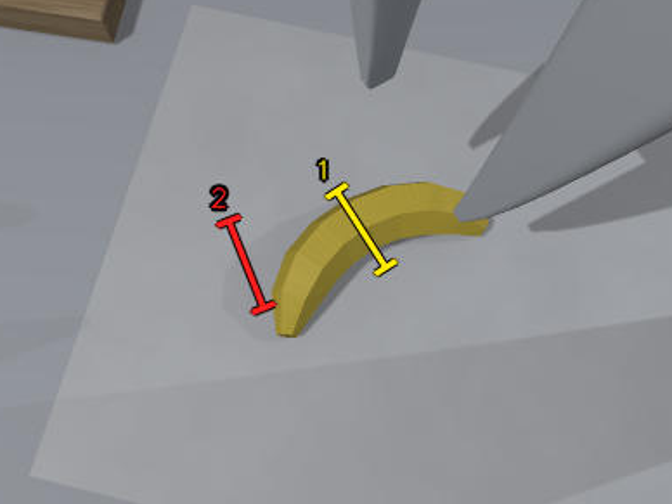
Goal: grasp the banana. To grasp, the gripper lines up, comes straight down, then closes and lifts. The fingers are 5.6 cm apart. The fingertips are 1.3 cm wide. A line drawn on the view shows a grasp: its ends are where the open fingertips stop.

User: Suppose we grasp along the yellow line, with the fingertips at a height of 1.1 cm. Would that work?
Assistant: Yes
